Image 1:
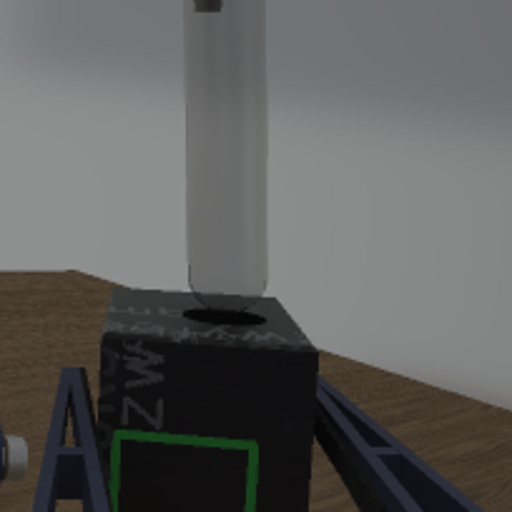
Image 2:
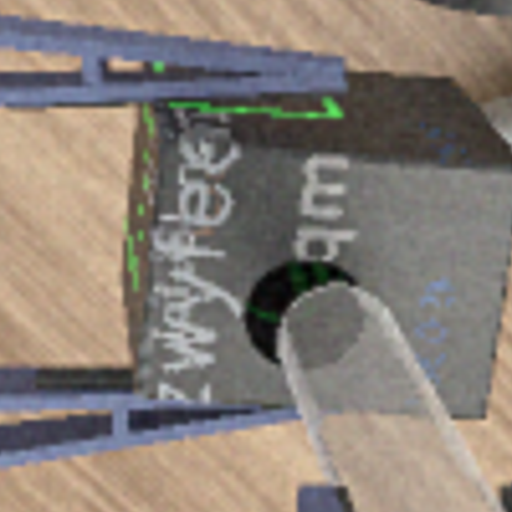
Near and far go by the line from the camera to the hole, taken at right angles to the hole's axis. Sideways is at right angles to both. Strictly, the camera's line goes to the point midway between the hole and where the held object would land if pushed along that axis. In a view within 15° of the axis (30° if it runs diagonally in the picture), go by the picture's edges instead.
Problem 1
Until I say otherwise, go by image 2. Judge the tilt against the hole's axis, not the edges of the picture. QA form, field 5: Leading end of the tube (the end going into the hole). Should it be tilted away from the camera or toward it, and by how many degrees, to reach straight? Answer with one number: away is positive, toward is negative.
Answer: -4°

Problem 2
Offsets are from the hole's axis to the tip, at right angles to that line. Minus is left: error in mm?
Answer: 2.2 mm

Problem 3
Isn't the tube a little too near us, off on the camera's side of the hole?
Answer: No
